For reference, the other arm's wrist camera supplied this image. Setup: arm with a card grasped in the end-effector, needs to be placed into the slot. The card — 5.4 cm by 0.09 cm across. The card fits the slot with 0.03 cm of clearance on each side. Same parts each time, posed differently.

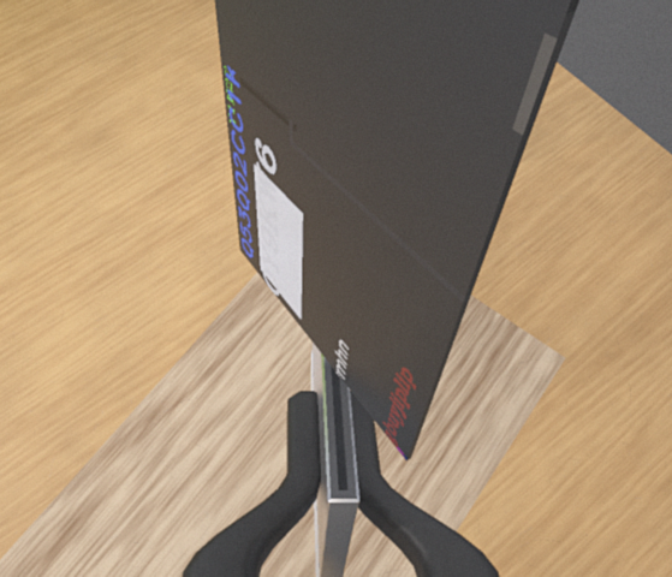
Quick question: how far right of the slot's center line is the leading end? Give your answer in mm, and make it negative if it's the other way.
-4

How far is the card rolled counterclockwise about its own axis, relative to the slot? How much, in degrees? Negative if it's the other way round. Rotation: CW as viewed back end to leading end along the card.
31

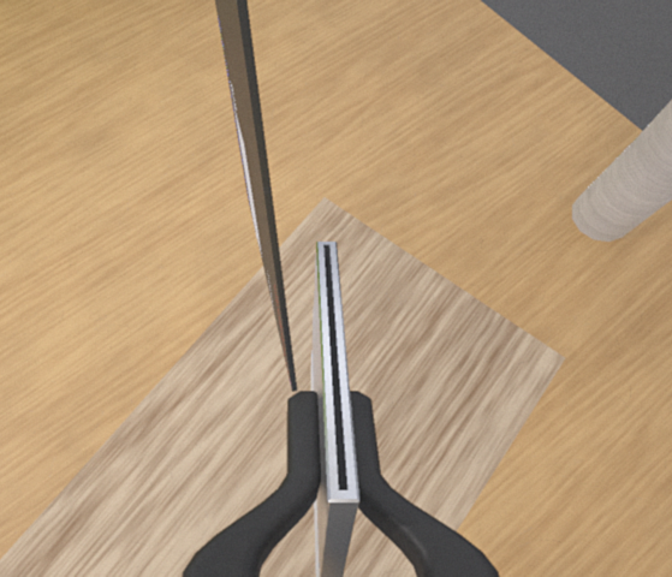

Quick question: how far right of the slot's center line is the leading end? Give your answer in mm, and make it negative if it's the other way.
-12

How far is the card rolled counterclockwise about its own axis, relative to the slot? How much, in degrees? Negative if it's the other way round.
11

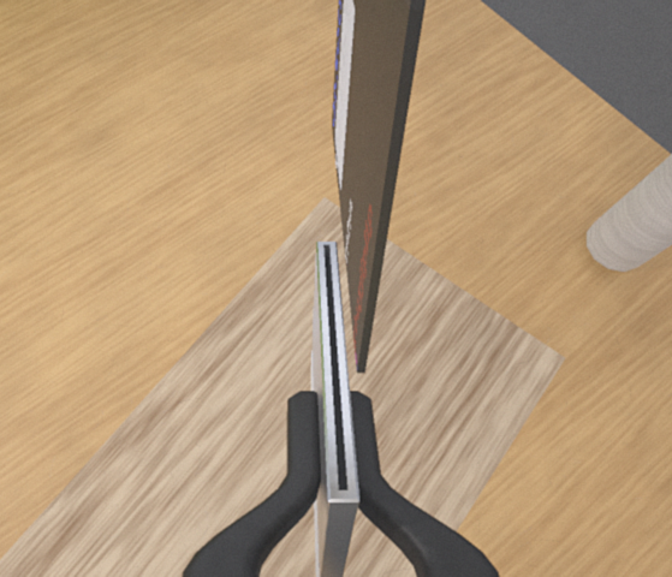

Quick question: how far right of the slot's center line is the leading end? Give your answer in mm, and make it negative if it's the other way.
0

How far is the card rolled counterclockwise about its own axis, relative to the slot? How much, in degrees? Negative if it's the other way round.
0
